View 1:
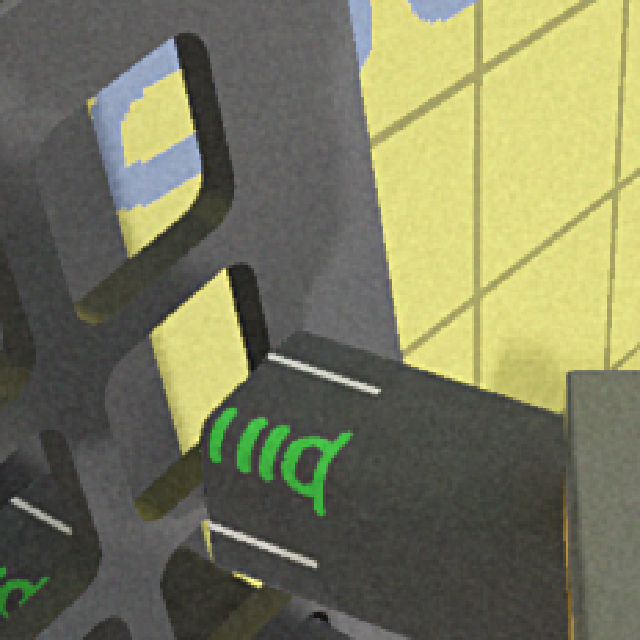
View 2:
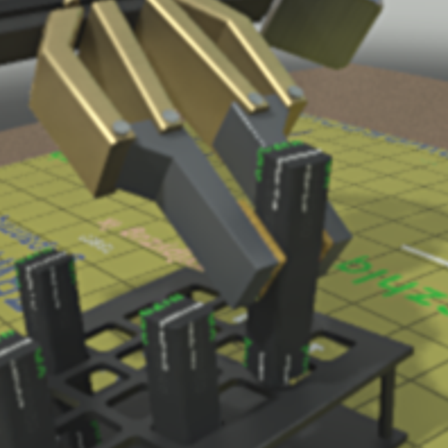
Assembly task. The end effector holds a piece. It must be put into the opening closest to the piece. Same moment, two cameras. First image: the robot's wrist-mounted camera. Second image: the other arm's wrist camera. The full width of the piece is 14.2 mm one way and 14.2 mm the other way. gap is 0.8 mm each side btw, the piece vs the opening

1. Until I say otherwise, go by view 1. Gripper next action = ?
Tilt the piece's tail end 6.5° toward the bottom of the picture and 5.4° toward the viewer, pivoting on its tip. Roll it 8.2° anticlockwise, as seen from its tail end. Move the piece 1 mm toward the top of the picture and 6 mm toward the viewer. Then slide it straight in.

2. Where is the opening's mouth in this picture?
(196, 393)

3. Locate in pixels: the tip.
(257, 446)

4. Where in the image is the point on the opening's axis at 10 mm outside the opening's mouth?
(302, 446)

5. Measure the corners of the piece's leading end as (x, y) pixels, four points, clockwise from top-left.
(193, 424), (303, 318), (313, 466), (211, 575)

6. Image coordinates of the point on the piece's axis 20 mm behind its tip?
(498, 531)

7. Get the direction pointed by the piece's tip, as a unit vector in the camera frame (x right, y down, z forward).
[-0.88, -0.29, 0.37]

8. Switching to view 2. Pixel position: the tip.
(274, 369)

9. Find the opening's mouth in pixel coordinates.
(282, 368)

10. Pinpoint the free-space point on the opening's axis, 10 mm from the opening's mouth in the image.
(282, 338)

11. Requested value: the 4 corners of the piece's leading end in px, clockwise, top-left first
(240, 365), (277, 349), (309, 373), (271, 390)

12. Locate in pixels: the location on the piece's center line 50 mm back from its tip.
(289, 211)

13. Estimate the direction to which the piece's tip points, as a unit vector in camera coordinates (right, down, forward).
[-0.10, 0.76, 0.64]

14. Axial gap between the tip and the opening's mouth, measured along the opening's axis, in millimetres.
3 mm

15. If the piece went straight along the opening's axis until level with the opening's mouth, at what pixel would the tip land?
(275, 378)

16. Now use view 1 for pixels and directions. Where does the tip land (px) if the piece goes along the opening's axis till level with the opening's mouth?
(227, 431)

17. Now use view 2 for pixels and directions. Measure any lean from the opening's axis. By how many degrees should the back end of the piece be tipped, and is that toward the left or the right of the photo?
5.6°, toward the left.

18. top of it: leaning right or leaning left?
right

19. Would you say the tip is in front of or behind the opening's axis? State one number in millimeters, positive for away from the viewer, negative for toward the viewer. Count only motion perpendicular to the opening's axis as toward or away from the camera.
-5

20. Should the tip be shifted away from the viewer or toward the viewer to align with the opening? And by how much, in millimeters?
away, 5 mm

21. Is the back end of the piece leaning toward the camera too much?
Yes

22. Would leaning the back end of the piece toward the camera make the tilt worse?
Yes
